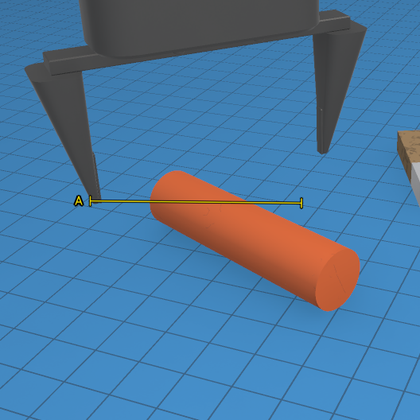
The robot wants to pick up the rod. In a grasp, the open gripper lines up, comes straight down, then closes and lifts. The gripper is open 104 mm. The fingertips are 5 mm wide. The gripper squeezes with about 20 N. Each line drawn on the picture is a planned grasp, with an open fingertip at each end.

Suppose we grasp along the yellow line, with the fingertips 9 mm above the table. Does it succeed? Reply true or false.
false
